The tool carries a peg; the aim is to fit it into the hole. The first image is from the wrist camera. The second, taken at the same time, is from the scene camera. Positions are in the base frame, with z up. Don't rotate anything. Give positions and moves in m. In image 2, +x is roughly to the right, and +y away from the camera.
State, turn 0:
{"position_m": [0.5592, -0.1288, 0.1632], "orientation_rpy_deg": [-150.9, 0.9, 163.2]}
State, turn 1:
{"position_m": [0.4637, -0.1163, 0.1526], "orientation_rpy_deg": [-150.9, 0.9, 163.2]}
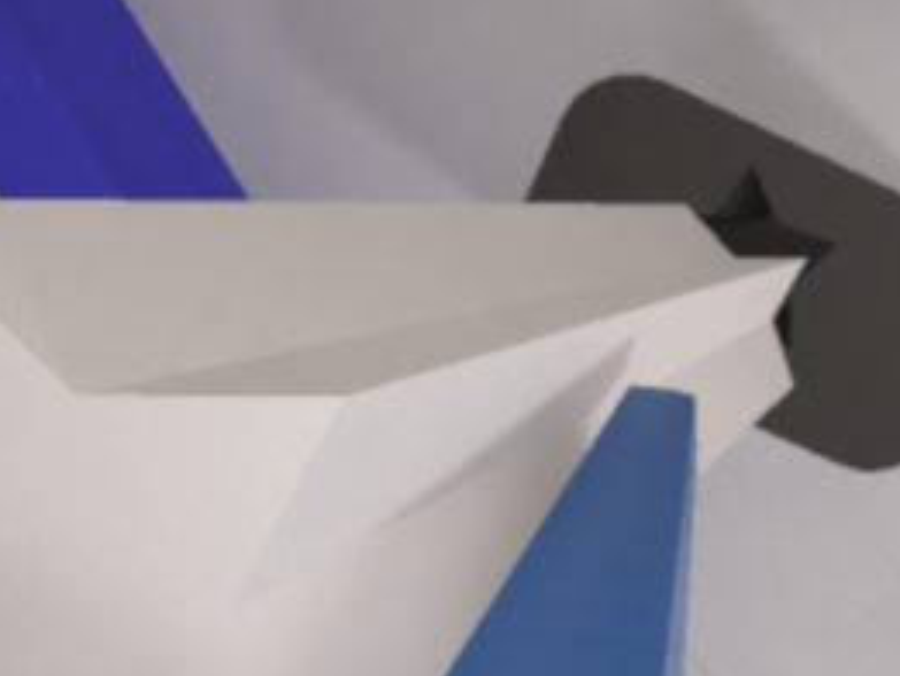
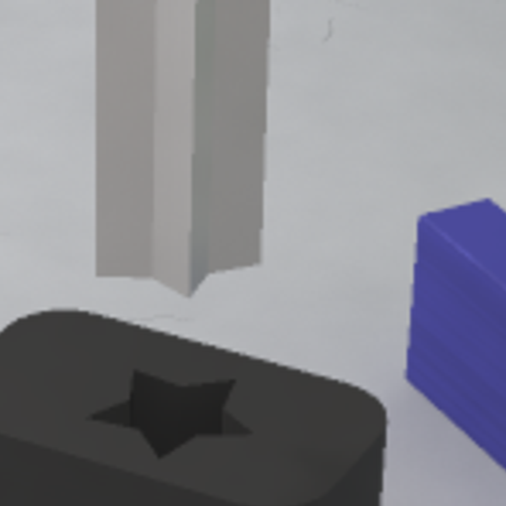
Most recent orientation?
[-150.9, 0.9, 163.2]
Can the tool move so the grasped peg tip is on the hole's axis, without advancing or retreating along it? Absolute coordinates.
[0.4635, -0.1229, 0.1526]
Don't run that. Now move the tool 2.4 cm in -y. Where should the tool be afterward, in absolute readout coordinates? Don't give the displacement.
[0.4637, -0.1403, 0.1526]
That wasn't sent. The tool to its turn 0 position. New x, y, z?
[0.5592, -0.1288, 0.1632]
